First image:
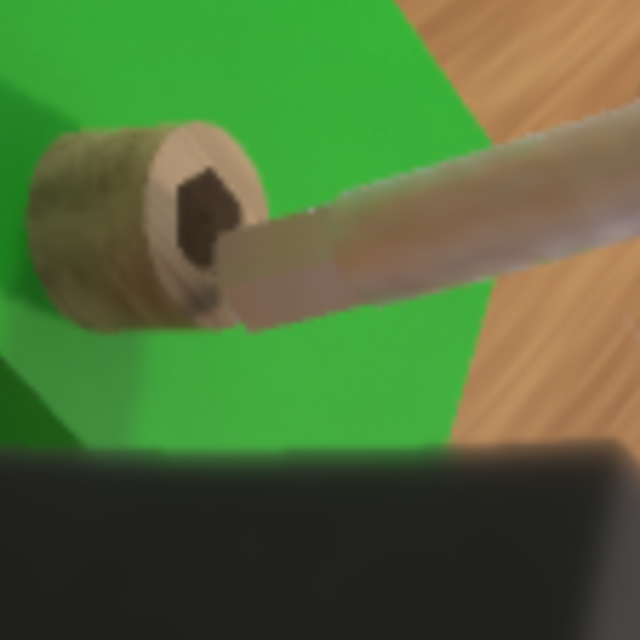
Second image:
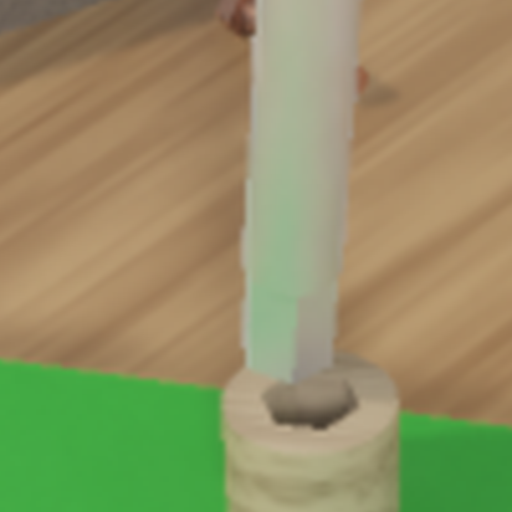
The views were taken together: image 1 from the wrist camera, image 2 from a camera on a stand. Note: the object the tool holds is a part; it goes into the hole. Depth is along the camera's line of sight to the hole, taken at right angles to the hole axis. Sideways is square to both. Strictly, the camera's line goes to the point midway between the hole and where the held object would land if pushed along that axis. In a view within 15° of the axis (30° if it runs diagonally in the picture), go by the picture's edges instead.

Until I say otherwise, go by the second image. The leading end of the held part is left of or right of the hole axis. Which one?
left

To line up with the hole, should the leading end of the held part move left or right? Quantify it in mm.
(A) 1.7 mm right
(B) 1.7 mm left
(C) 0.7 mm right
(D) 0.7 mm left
A

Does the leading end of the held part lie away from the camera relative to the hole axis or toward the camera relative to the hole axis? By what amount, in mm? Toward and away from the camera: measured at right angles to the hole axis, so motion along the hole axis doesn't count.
3.2 mm away

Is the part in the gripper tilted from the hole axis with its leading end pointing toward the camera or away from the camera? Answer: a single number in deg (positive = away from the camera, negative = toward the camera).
+8.2

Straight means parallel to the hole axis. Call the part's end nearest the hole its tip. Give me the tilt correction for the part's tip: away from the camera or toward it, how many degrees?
Toward the camera, 8.2°

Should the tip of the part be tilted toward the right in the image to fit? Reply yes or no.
yes

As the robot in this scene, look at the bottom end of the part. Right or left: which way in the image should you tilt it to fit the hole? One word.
right
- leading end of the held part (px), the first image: [244, 280]
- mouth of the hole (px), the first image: [210, 226]
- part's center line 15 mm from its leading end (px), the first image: [431, 230]
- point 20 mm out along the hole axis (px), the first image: [469, 206]
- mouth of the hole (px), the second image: [310, 400]
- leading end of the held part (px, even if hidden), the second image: [287, 354]
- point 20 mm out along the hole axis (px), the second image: [303, 188]
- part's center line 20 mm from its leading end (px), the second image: [298, 165]
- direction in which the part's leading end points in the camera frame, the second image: [-0.10, 0.68, 0.73]
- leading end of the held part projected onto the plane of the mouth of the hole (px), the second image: [287, 376]
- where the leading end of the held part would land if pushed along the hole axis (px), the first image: [218, 281]

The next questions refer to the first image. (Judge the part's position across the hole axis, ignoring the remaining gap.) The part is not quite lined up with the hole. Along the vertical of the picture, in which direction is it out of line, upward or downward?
Downward
